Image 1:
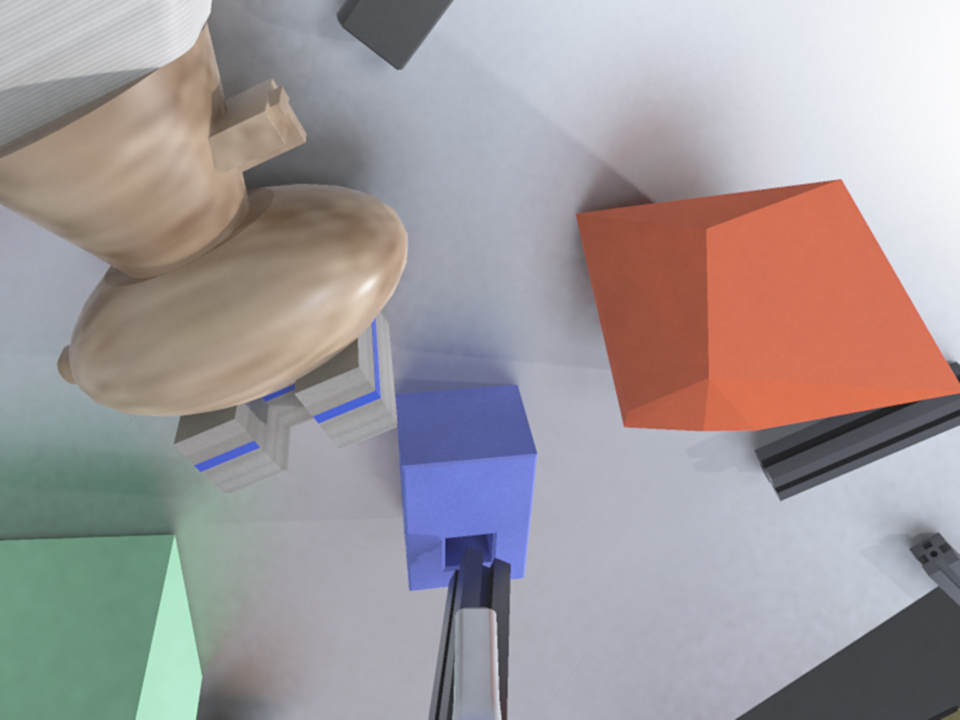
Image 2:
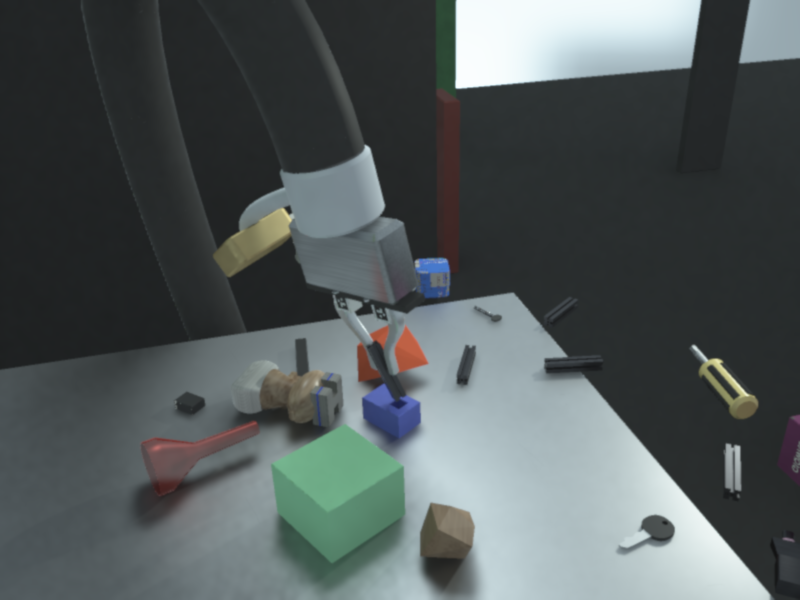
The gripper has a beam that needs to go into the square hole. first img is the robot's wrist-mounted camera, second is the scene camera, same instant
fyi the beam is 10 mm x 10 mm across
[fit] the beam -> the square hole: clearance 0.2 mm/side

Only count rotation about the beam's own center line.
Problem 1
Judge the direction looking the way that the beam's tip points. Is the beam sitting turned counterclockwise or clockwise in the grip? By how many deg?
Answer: 23° clockwise
